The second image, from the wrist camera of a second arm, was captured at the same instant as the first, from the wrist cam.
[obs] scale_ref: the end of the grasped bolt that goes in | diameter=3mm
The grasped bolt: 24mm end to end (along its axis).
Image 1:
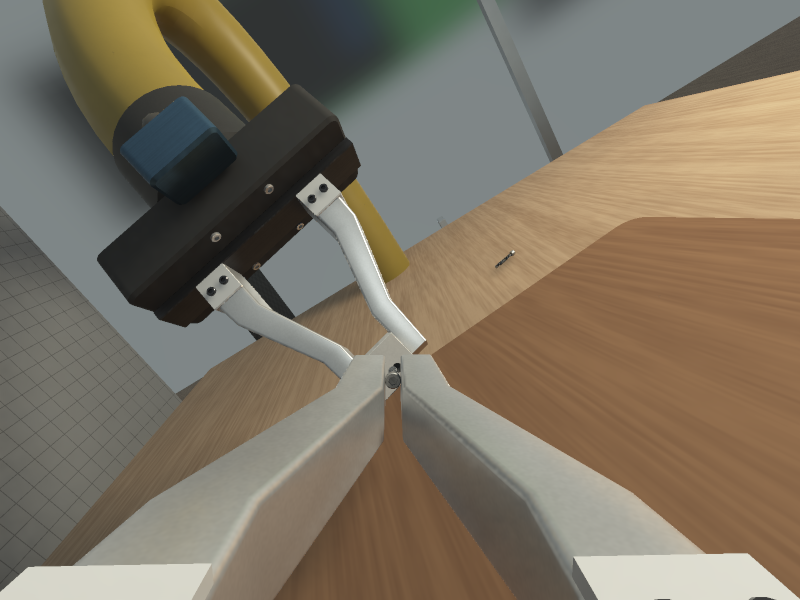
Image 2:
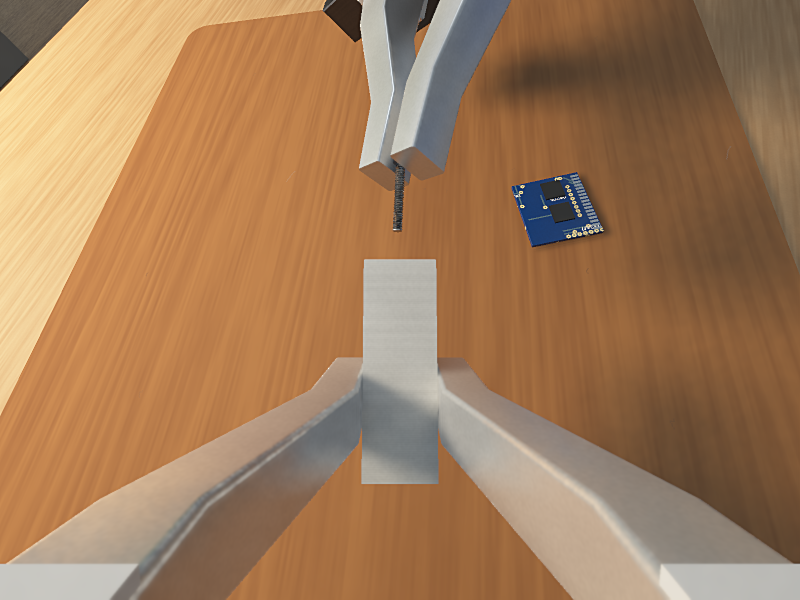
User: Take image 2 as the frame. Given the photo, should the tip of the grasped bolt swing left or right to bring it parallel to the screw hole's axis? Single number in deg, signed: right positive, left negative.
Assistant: +3
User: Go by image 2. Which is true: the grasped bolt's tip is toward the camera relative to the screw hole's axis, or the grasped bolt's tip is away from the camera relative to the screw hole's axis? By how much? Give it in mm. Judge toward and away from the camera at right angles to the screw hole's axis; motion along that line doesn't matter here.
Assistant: toward, 2 mm
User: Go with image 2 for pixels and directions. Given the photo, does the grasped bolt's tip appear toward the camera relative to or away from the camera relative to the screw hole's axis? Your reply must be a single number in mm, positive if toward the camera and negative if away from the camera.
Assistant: +2
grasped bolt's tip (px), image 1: (392, 370)
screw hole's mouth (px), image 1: (397, 367)
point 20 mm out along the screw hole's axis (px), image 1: (400, 373)
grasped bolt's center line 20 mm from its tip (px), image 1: (392, 378)
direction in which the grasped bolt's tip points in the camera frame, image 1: [-0.02, 0.05, 1.00]
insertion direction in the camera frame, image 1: [-0.05, 0.08, 1.00]
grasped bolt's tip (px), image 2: (397, 231)
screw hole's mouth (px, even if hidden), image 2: (392, 267)
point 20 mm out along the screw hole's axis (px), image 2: (392, 203)
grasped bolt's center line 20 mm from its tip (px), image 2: (400, 167)
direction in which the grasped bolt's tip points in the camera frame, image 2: [-0.05, 0.99, -0.11]
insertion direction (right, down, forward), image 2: [0.00, 0.99, -0.11]
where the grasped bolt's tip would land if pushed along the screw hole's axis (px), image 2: (397, 266)
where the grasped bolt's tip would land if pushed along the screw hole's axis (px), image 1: (391, 367)
